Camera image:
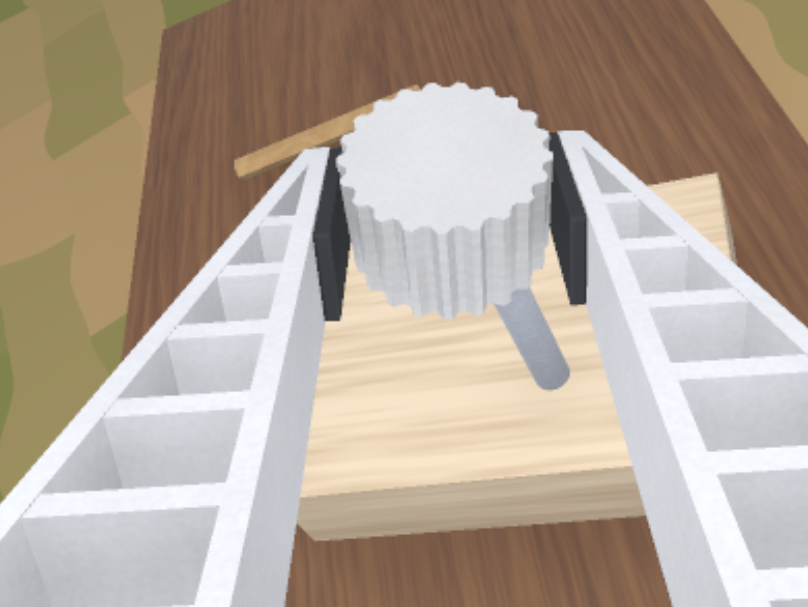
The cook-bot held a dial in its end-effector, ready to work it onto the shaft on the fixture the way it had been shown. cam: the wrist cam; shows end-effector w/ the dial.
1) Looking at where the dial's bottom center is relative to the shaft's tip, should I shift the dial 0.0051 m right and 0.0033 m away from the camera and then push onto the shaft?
No. Tilt the dial's upper end 16 degrees left and 8 degrees away from the camera, pivoting on its bottom. Then make that move, and slide it straight on.
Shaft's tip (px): (508, 289)
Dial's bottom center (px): (450, 239)
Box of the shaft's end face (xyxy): [489, 273, 527, 306]
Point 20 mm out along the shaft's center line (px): (473, 221)
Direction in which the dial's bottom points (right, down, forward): [0.06, 0.68, 0.73]
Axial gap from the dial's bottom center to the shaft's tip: 0.0219 m
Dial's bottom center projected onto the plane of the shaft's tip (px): (491, 313)
